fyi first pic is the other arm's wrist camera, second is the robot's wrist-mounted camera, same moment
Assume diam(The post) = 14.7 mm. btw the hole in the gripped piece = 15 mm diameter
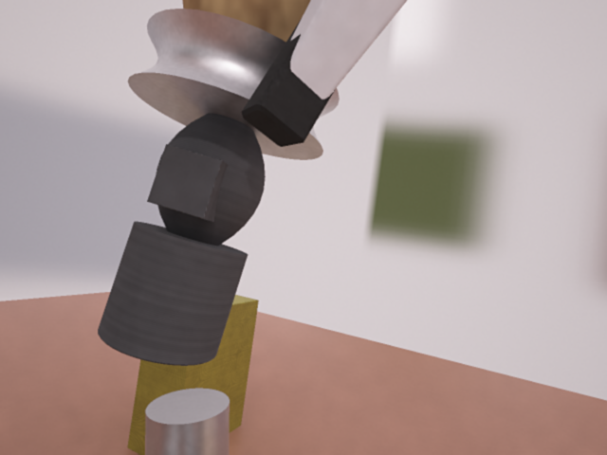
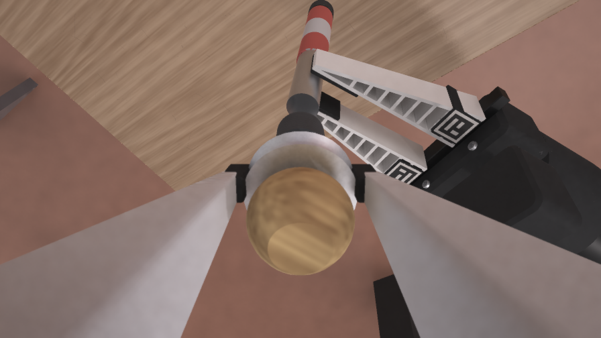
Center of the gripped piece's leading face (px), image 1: (159, 341)
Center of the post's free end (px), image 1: (188, 404)
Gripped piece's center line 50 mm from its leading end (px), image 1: (245, 78)
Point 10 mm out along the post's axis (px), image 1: (189, 349)
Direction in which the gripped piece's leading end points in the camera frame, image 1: [-0.29, 0.95, -0.06]
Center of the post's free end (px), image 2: (302, 107)
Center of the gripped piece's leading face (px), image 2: (300, 133)
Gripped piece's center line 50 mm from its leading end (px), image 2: (300, 194)
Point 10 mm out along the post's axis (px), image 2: (300, 120)
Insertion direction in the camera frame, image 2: [0.12, -0.68, 0.72]
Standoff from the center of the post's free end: 12.3 mm
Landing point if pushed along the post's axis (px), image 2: (303, 117)
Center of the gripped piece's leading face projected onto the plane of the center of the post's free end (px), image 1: (158, 411)
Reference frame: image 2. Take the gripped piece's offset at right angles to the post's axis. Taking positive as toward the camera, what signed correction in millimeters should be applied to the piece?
+5.1 mm
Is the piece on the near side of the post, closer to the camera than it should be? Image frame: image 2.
No
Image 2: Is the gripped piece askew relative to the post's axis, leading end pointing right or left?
Left
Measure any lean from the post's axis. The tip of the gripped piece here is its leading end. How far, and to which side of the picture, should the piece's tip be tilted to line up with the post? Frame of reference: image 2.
4° to the right
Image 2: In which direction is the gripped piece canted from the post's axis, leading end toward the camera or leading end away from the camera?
Away
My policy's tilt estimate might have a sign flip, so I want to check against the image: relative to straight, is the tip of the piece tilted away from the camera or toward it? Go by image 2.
The tip is tilted away from the camera.
